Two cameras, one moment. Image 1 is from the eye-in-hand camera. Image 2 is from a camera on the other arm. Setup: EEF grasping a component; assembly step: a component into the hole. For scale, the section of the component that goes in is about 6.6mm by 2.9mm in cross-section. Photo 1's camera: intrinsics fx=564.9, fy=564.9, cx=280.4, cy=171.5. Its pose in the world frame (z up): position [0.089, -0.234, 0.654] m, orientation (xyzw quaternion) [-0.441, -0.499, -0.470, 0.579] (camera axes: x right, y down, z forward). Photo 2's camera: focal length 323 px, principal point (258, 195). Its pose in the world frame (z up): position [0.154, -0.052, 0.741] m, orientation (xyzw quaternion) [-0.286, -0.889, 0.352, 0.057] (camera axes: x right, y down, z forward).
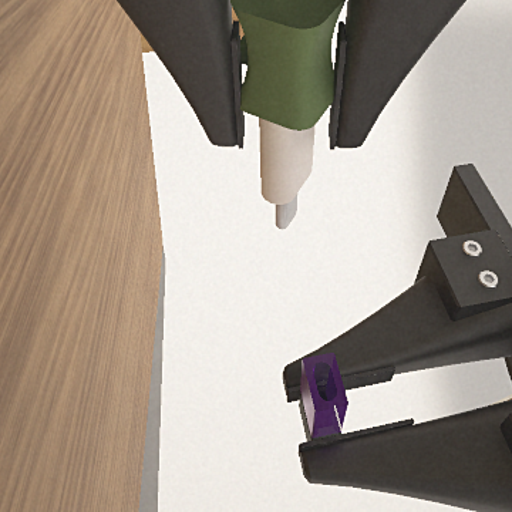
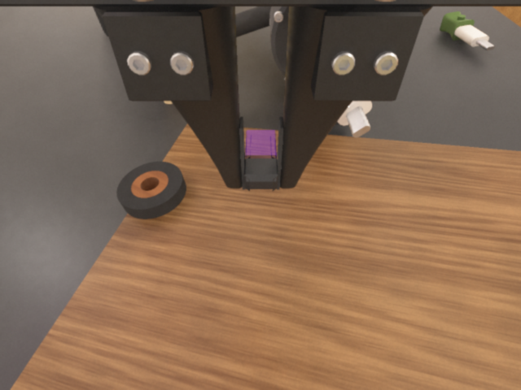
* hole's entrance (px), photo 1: (325, 381)
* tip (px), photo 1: (286, 218)
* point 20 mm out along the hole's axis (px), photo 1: (333, 327)
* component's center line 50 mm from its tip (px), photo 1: (290, 15)
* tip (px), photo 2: (361, 131)
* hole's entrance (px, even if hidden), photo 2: (260, 137)
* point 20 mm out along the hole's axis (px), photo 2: (260, 107)
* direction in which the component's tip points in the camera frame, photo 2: [0.00, 0.72, -0.70]
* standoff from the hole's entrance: 2.4 mm
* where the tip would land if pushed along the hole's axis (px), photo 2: (363, 135)
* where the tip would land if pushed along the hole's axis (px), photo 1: (286, 225)
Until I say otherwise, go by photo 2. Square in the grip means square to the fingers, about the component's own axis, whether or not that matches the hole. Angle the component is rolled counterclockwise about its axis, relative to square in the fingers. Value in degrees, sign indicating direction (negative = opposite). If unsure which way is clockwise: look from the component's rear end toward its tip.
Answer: -28
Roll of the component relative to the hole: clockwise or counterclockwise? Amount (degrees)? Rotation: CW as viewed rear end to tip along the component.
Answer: clockwise, 41°
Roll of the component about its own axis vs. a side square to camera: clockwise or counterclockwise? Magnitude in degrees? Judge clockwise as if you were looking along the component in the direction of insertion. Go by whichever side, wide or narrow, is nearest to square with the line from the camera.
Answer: clockwise, 12°
